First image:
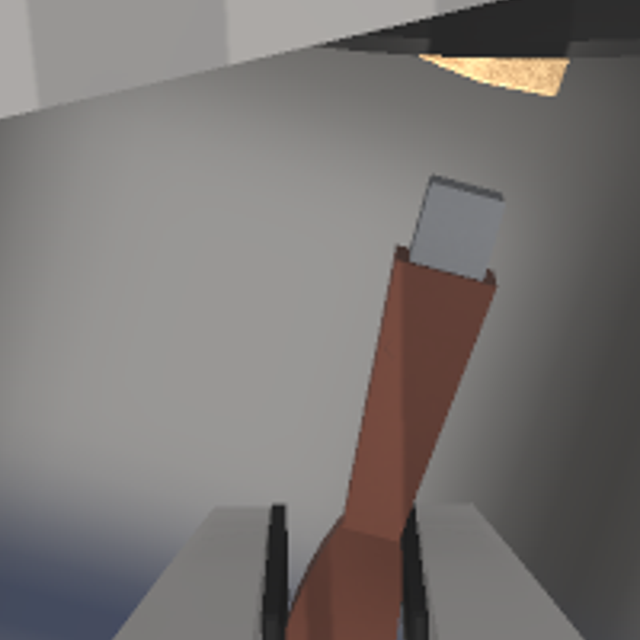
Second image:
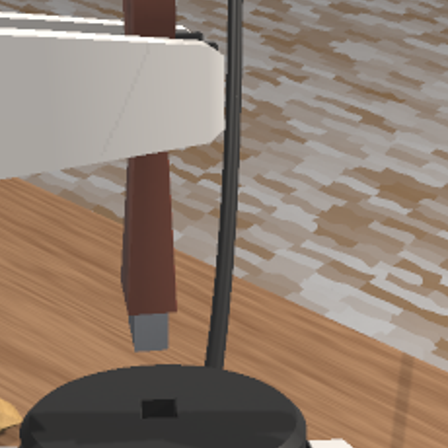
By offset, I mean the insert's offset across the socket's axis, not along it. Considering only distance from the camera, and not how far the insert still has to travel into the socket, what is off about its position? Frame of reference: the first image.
It is too close to the camera

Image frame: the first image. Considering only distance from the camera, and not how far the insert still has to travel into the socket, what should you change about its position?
Move it farther from the camera

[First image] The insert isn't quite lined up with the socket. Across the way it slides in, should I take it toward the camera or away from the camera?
away

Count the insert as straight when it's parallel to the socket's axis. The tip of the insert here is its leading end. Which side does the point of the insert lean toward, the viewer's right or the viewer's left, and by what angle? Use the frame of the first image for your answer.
The viewer's right, 14°

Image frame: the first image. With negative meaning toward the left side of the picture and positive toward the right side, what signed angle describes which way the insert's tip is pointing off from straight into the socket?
+14°

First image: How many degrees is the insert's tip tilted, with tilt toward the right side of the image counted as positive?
14°

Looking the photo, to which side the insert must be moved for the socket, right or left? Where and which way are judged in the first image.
Right
